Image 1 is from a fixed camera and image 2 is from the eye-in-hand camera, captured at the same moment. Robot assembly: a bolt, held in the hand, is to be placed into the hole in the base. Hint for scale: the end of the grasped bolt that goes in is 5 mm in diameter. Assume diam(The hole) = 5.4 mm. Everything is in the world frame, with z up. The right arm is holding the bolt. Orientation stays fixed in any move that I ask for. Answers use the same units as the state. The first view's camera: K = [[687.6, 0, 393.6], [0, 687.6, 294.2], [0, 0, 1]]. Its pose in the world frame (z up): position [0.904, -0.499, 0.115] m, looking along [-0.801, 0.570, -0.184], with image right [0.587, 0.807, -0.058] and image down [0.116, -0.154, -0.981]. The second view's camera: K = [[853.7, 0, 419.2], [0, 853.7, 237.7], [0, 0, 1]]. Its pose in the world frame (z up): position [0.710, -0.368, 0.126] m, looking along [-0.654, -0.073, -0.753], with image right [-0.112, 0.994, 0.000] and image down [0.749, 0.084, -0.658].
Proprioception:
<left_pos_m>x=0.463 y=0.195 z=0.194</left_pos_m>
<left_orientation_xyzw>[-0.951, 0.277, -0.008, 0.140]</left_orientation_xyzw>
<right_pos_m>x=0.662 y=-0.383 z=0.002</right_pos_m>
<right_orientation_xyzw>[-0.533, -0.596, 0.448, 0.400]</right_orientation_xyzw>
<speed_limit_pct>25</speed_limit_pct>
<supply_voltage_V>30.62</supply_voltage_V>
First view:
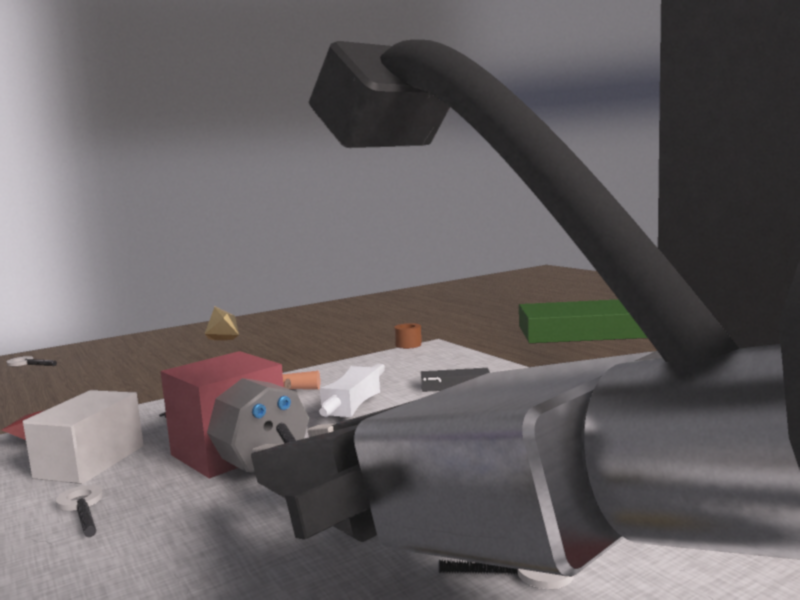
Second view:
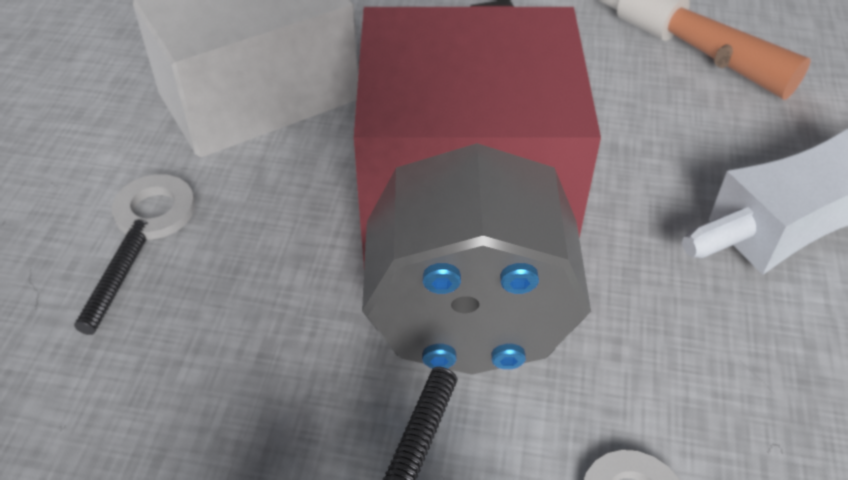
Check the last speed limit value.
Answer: 25%
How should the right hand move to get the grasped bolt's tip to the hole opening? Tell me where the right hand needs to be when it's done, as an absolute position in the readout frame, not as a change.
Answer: x=0.643 y=-0.381 z=-0.003
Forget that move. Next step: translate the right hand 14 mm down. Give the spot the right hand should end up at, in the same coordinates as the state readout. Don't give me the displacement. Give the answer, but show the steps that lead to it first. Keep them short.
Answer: Now at x=0.662 y=-0.383 z=0.002
Move by x=0.000 y=0.000 z=-0.014
x: 0.662 + 0.000 = 0.662
y: -0.383 + 0.000 = -0.383
z: 0.002 - 0.014 = -0.012
So: x=0.662 y=-0.383 z=-0.012
